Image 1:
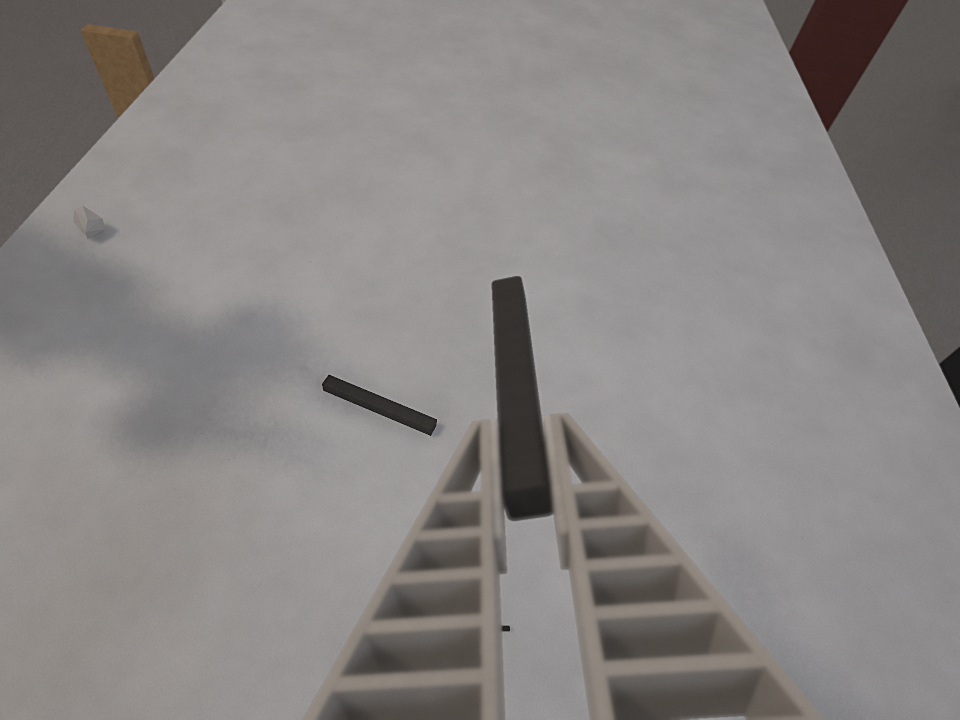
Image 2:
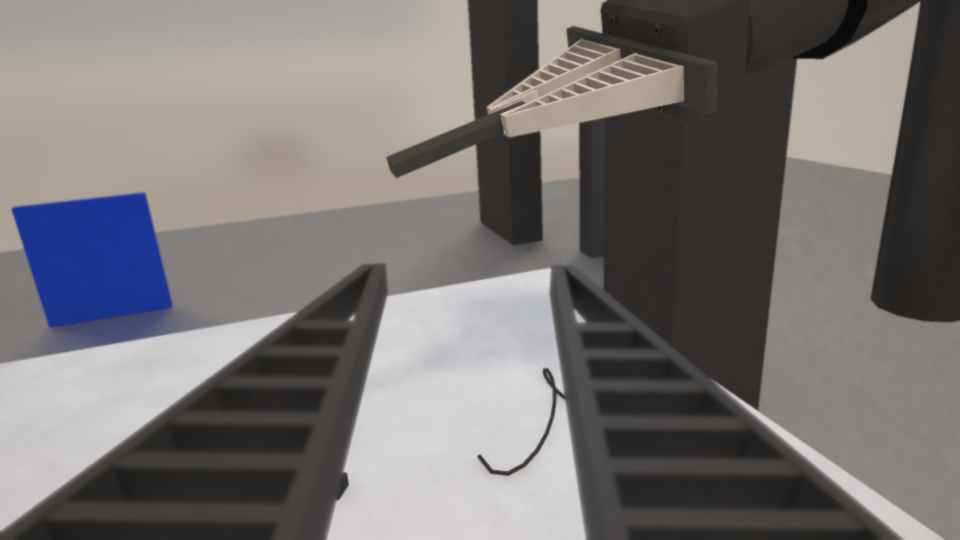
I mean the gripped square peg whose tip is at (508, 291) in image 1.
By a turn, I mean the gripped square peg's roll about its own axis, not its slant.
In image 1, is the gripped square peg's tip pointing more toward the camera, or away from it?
away
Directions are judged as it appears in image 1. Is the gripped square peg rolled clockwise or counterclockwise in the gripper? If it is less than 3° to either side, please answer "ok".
counterclockwise
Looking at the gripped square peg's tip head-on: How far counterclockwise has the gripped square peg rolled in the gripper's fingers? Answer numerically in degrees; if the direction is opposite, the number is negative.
-6
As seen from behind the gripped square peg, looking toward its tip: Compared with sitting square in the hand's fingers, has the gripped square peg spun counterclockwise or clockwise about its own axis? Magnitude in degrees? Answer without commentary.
counterclockwise, 6°
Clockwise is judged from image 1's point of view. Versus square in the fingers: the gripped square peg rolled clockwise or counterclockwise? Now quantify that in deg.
counterclockwise, 6°
